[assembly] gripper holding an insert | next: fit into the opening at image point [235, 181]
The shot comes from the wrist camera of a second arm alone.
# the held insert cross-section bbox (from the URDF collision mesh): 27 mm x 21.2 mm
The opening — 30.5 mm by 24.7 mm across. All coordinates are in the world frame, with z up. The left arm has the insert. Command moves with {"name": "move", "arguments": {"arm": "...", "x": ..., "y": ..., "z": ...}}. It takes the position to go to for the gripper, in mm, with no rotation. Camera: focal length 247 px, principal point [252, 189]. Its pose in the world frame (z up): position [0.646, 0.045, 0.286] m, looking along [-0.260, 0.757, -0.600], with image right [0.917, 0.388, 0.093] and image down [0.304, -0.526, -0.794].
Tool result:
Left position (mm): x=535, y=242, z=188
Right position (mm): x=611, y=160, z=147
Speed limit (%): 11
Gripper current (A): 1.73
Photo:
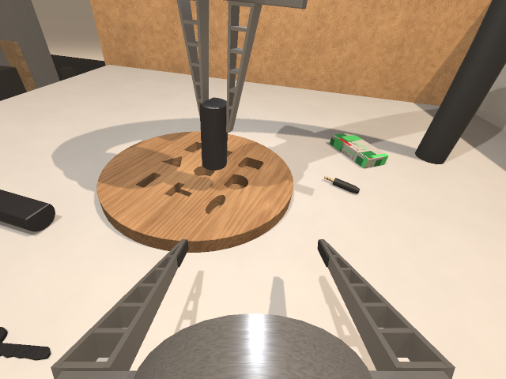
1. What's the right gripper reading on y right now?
160 mm
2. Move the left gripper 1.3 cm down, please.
{"name": "move", "arguments": {"arm": "left", "x": 535, "y": 242, "z": 175}}
